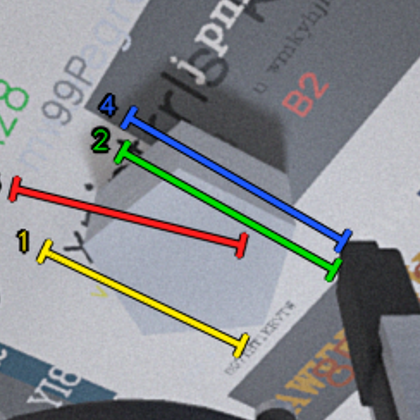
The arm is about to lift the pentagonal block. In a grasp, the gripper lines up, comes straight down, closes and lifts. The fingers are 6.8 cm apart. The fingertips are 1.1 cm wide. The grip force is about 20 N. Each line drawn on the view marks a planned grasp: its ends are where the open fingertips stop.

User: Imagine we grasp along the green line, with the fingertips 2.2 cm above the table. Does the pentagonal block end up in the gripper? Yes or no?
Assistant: Yes
